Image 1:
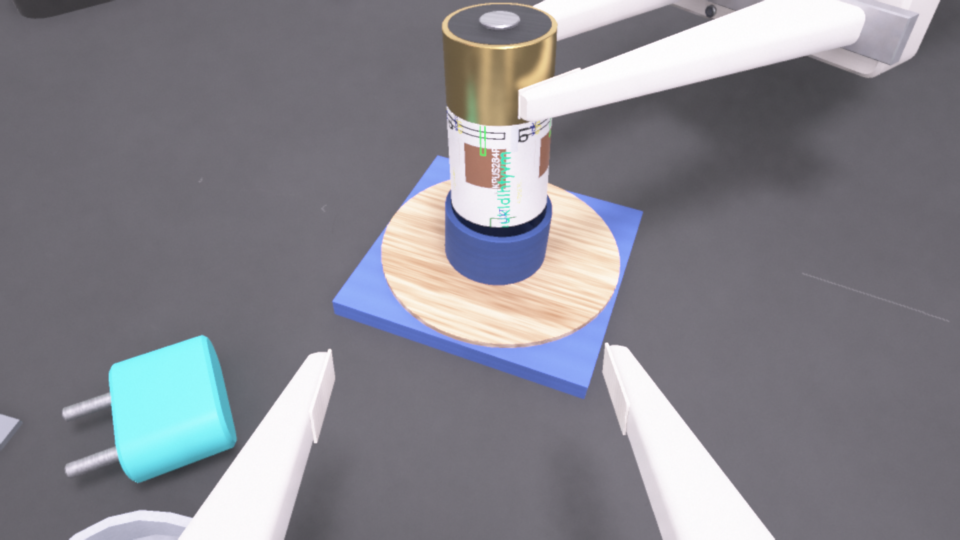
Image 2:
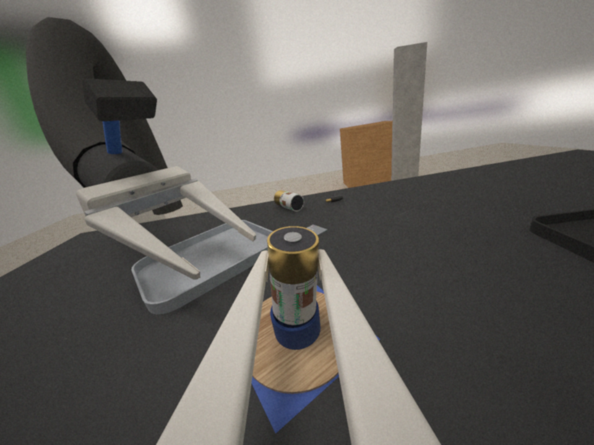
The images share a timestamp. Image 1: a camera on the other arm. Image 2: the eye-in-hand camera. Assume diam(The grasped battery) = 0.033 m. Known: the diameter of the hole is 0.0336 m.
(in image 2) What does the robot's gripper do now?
Tilt the grasped battery's back end 6° left, pivoting on its tip. Then guide it straight in.
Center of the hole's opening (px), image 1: (499, 204)
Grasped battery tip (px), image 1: (499, 198)
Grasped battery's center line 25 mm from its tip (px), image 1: (499, 134)
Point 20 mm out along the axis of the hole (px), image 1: (503, 157)
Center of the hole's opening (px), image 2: (294, 308)
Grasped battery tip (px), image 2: (294, 306)
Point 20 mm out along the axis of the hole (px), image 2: (291, 289)
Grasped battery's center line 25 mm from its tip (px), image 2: (293, 281)
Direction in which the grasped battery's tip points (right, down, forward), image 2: [0.01, 0.89, 0.46]
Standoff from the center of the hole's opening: 2.6 mm
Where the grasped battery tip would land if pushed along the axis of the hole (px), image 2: (294, 308)
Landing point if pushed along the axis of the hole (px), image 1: (498, 203)
